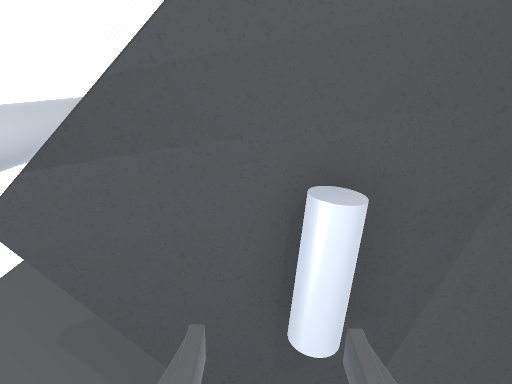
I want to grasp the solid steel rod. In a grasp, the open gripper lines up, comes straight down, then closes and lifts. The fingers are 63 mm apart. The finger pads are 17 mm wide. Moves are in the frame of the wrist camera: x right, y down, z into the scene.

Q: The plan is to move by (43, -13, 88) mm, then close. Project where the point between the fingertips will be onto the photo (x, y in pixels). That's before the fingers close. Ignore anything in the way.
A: (327, 270)

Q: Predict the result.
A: It's held firmly, and lifts cleanly.

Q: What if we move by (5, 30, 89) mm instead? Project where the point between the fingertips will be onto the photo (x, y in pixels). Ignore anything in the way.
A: (275, 330)

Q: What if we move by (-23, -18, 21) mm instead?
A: (228, 291)
